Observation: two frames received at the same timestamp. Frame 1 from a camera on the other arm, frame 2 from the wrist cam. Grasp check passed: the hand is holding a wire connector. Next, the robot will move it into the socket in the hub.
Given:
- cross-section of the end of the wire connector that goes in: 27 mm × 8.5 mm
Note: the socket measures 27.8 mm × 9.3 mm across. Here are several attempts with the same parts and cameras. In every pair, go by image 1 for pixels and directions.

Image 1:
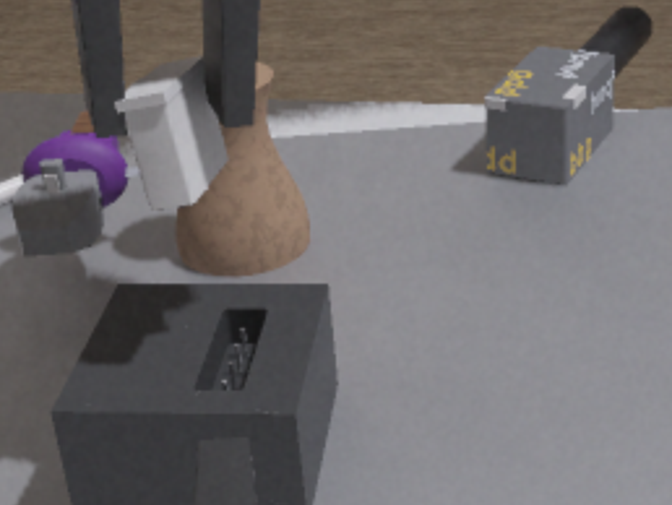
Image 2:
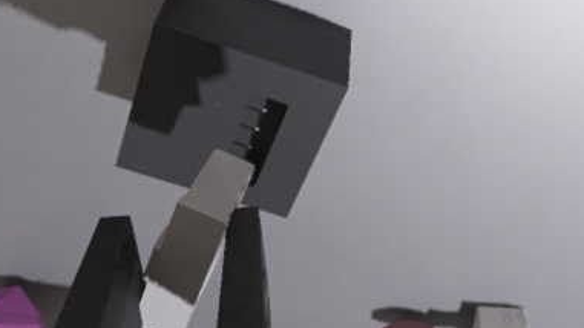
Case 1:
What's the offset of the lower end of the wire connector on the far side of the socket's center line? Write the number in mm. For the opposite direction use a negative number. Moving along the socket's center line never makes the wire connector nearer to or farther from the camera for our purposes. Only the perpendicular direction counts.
8.3
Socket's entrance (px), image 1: (232, 347)

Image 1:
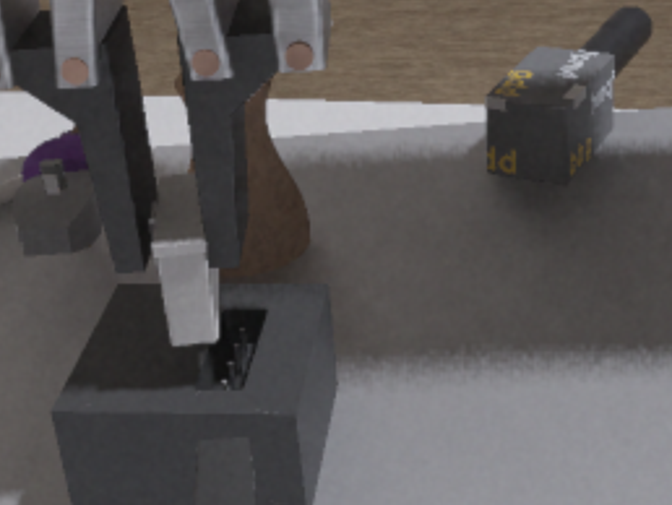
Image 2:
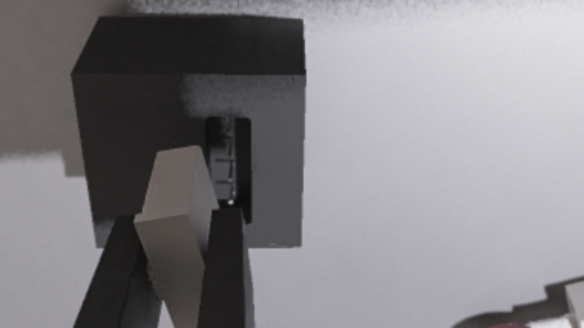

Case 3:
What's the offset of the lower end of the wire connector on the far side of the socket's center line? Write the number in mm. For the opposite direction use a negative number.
1.6
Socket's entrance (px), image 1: (232, 347)

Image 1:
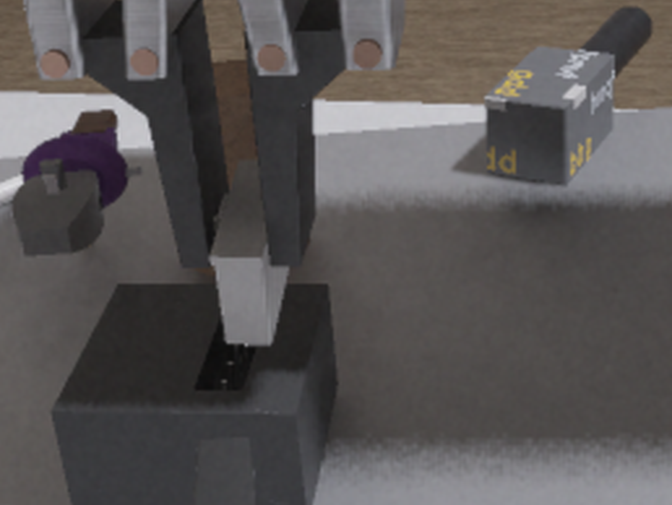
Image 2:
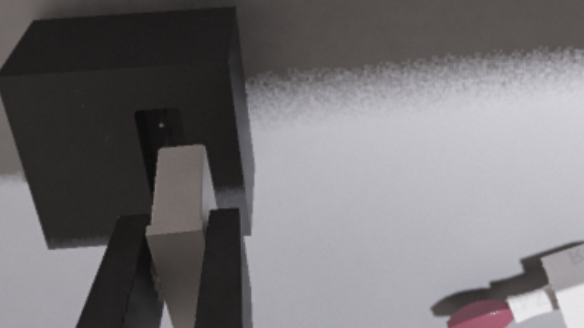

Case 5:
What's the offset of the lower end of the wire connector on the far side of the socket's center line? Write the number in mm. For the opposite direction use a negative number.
-1.0
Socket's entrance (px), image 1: (232, 347)

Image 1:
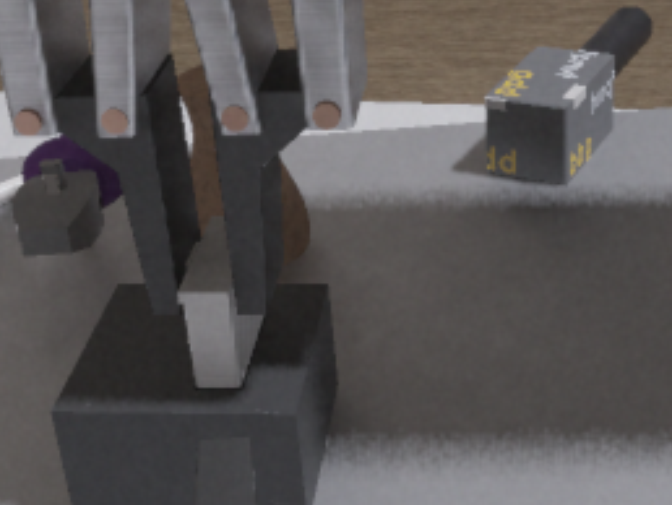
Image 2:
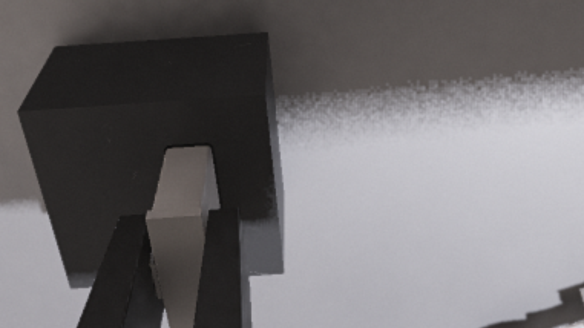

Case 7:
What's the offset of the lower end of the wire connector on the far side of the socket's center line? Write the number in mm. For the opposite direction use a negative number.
0.0
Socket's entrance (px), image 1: (232, 347)

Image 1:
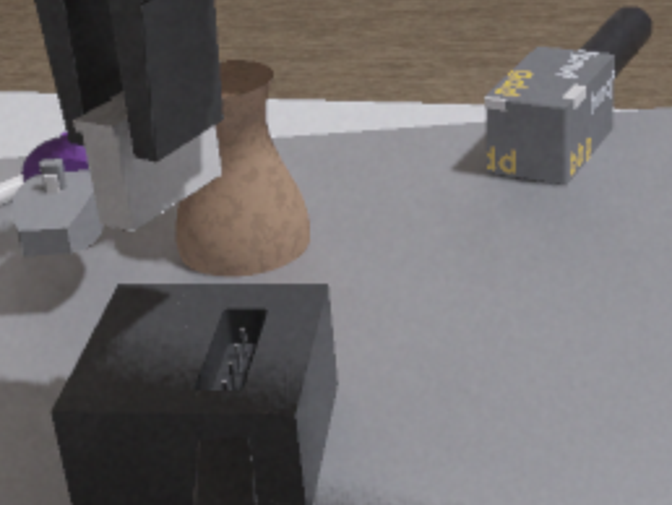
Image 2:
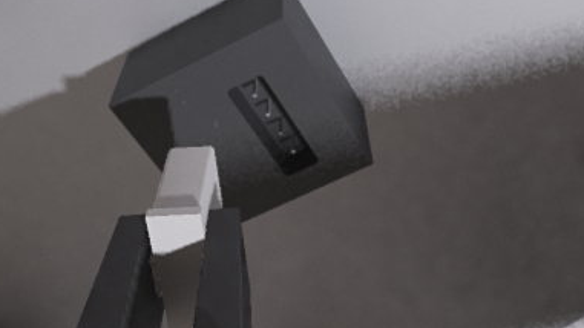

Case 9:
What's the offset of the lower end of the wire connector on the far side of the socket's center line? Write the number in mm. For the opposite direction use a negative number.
11.1
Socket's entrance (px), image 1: (232, 347)

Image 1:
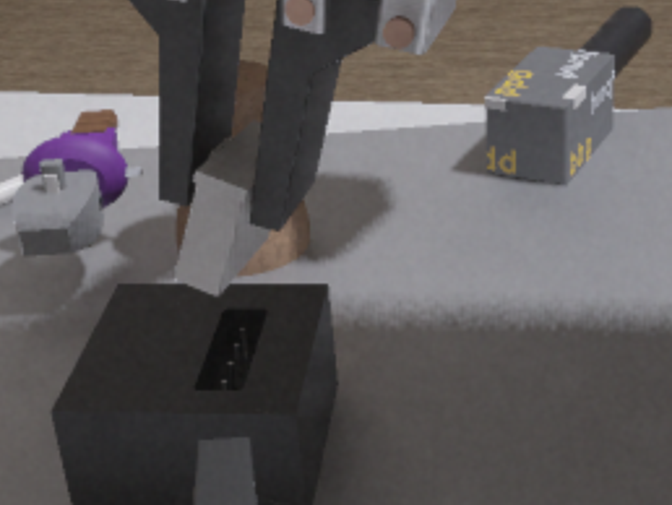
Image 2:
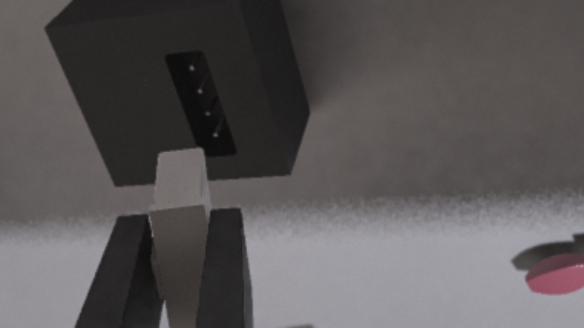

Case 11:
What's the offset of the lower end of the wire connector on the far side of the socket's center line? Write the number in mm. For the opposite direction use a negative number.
-8.6
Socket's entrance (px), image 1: (232, 347)
